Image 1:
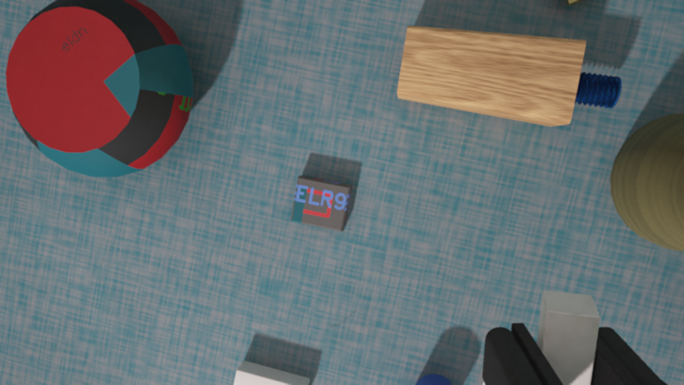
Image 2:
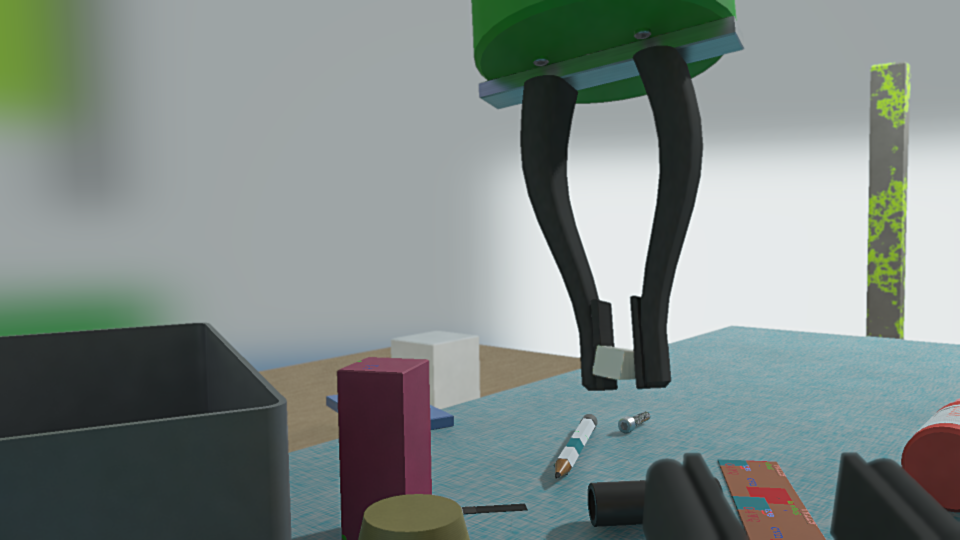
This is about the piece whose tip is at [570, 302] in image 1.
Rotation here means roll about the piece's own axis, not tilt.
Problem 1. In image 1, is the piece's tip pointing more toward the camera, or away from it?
Toward
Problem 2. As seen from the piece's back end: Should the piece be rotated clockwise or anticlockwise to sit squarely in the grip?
Clockwise
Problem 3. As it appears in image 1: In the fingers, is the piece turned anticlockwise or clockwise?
Clockwise
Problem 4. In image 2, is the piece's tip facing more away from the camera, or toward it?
Toward
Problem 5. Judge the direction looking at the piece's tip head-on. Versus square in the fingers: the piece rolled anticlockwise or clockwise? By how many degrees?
15° clockwise
